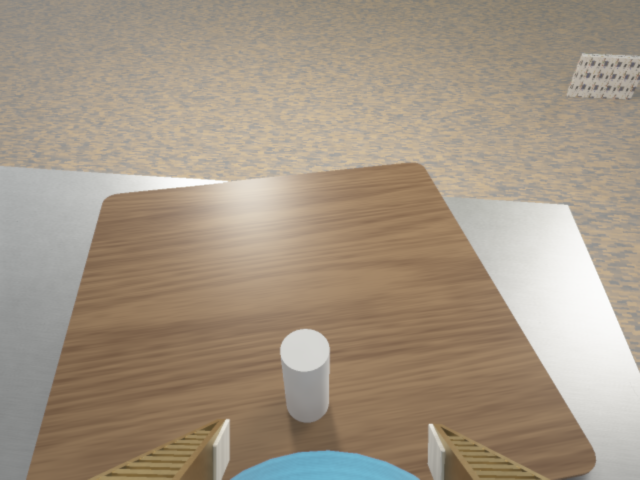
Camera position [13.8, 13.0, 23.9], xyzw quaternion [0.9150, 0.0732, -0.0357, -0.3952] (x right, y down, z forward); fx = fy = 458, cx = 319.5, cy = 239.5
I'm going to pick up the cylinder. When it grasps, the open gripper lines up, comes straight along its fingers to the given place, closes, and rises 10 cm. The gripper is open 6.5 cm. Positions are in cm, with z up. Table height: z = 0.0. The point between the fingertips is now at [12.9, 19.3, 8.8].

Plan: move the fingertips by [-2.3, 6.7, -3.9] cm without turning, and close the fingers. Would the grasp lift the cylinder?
Yes
